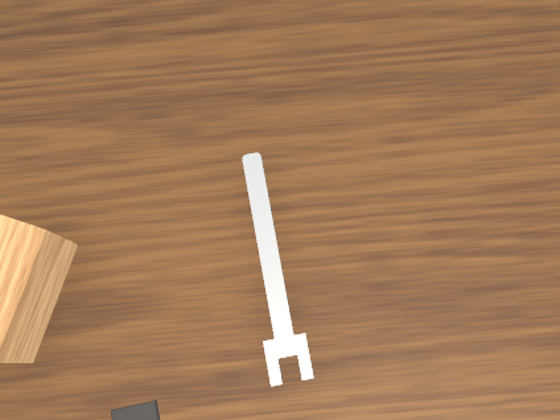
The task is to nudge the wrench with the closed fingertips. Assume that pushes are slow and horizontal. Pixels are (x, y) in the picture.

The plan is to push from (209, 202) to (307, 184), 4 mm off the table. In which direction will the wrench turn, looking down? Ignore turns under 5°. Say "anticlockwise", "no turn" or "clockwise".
clockwise
